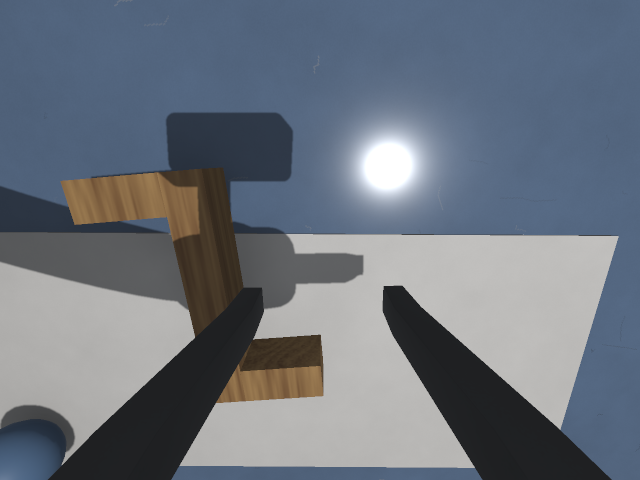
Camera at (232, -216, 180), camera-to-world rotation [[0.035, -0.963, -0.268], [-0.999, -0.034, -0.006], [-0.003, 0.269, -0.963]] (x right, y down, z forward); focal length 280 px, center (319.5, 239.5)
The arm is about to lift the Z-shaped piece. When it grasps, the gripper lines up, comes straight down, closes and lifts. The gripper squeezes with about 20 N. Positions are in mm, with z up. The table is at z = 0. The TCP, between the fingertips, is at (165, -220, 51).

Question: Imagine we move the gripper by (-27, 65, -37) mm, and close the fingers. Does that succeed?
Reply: Yes.
